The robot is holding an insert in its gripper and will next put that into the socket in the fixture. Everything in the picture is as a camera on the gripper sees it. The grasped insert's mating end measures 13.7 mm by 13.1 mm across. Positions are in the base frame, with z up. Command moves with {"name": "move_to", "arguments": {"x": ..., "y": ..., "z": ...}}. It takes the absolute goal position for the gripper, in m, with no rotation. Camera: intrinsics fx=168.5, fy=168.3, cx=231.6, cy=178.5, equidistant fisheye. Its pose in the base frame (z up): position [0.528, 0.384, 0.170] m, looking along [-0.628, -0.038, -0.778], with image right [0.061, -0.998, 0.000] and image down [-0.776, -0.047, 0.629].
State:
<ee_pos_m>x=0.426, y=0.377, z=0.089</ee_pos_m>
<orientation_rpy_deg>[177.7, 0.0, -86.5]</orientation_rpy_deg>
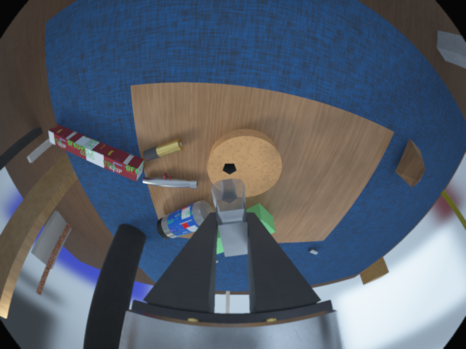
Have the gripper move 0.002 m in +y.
{"name": "move_to", "arguments": {"x": 0.426, "y": 0.379, "z": 0.089}}

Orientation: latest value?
[177.7, 0.0, -86.5]
